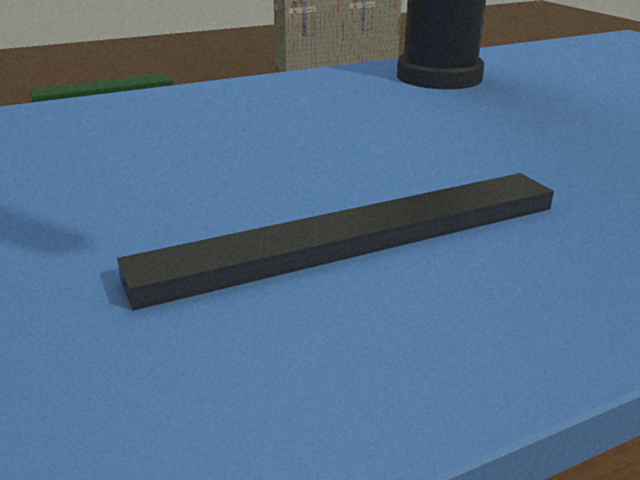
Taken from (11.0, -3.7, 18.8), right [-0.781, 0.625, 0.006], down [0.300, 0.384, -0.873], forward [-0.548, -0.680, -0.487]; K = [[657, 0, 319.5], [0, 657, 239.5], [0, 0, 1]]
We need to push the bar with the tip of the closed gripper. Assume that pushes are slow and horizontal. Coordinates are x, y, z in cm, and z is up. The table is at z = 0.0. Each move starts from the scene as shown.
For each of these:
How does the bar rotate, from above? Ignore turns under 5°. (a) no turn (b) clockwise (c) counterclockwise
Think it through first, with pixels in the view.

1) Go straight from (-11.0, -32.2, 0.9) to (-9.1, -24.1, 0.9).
Center of mass: (356, 231)
Path: (308, 209) to (375, 274)
Looking along the push, its line passes 1.6 cm right of the center of mass.
Pushing on the right turns it counterclockwise.
Answer: c

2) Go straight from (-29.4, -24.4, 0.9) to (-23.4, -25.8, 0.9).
Center of mass: (356, 231)
Path: (590, 175) to (519, 191)
The line of the push goes through the center of mass.
That leaves almost no lever to turn it.
Answer: a
